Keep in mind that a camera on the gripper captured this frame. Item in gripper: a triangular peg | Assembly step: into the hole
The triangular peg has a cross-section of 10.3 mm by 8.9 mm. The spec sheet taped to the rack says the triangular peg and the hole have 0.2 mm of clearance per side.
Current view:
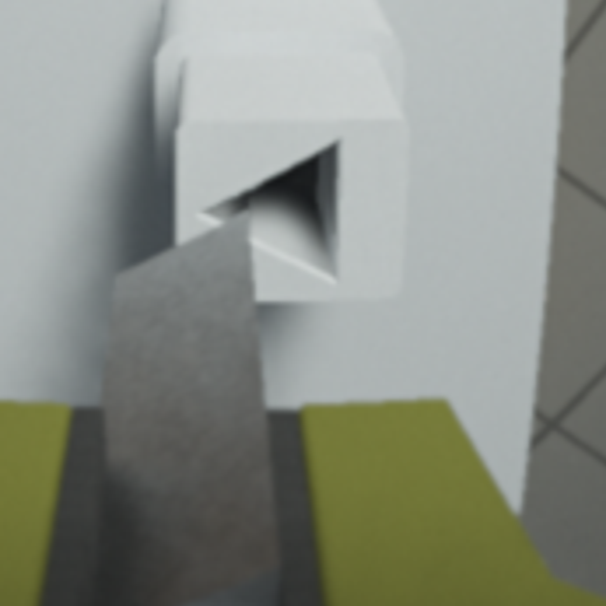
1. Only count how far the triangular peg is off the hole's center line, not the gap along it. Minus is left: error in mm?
-6.5 mm

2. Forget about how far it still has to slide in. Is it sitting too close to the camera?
No

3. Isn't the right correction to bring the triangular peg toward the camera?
Yes
